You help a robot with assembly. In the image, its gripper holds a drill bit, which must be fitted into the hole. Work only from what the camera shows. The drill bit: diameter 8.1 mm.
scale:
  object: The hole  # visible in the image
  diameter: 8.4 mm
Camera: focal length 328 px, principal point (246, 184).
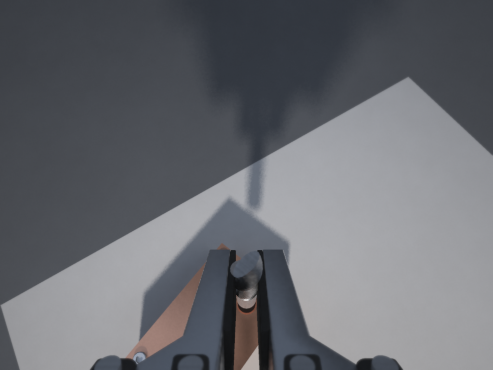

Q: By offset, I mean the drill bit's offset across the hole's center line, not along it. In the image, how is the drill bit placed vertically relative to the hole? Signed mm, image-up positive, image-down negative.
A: +0.8 mm
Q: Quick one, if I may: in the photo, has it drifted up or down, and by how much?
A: Up, 0.8 mm
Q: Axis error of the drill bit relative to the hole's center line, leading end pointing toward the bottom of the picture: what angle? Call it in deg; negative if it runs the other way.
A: 1
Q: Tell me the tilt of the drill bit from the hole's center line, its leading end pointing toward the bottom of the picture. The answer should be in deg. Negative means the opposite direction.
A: 1
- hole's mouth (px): (246, 303)
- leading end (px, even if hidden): (246, 298)
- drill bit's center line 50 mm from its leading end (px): (246, 278)
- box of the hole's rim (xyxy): [237, 293, 255, 312]
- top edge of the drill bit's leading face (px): (246, 290)
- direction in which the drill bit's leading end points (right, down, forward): [0.00, 0.43, 0.90]
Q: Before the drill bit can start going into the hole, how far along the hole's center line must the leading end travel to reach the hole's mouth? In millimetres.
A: Hard to tell when looking along the axis: about 0 to 17 mm. A look from the side would settle it.
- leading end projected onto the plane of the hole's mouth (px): (246, 301)
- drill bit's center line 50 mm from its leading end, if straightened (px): (245, 282)
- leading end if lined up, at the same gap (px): (246, 300)
